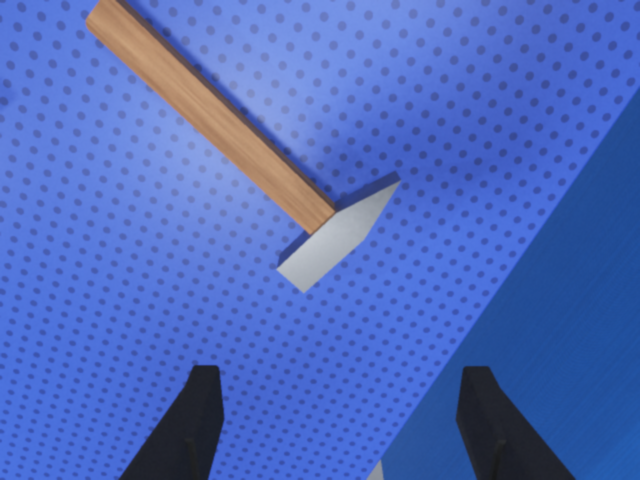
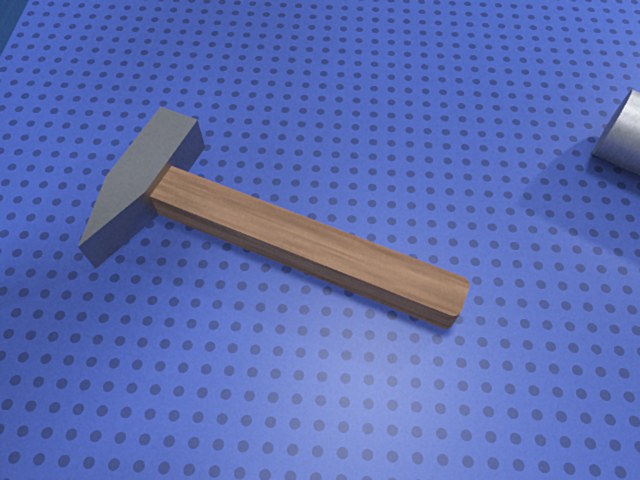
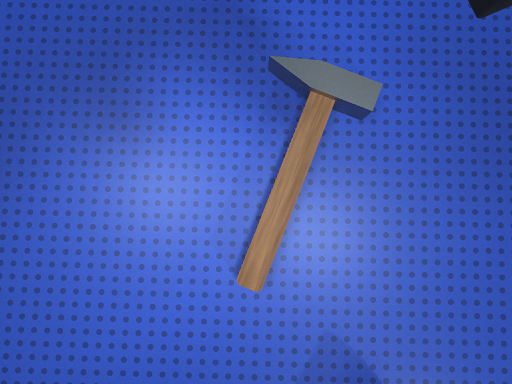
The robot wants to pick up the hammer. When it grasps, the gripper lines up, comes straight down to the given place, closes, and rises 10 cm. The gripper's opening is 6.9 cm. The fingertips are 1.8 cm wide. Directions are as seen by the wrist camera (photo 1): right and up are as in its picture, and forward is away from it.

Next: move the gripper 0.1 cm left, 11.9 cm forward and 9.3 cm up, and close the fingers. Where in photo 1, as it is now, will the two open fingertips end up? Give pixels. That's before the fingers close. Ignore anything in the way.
(267, 152) and (391, 152)

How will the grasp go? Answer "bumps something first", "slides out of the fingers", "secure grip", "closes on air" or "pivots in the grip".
bumps something first

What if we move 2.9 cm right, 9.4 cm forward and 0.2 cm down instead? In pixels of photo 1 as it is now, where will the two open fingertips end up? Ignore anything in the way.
(319, 334) and (458, 335)

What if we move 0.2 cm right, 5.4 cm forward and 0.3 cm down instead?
(256, 355) and (424, 355)

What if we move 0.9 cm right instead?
(254, 392) and (490, 393)

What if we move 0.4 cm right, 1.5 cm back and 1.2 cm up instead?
(224, 368) and (491, 369)

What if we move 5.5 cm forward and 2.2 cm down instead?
(250, 401) and (418, 402)
